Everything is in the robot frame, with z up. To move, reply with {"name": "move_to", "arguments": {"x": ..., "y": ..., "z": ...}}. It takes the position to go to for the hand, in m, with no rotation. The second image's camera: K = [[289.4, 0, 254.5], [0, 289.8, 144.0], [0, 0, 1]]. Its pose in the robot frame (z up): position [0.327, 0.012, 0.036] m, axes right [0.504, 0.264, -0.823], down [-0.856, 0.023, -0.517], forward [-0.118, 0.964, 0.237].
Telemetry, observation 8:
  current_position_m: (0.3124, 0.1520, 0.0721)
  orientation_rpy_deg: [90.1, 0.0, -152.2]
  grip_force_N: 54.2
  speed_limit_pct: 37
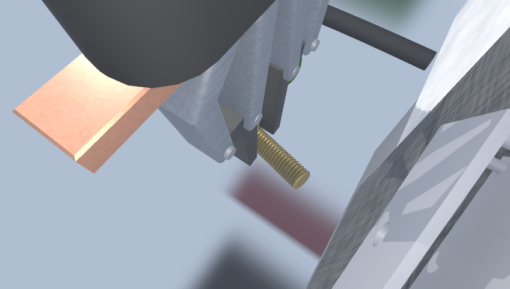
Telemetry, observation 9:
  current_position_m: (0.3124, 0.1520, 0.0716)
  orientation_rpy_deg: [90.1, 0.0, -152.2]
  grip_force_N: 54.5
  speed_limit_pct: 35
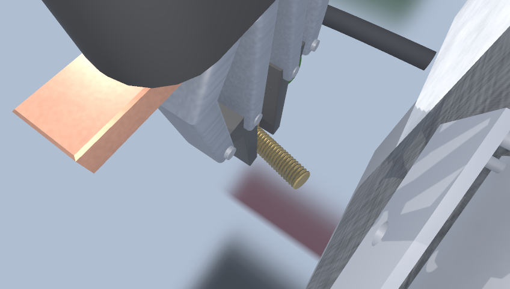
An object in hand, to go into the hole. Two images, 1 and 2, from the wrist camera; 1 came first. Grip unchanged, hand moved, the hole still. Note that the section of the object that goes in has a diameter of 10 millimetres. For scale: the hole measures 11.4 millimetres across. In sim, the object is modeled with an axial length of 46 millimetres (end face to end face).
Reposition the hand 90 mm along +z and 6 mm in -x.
{"name": "move_to", "arguments": {"x": 0.3064, "y": 0.1520, "z": 0.1616}}

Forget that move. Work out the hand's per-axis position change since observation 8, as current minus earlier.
(0.0000, 0.0000, -0.0005)
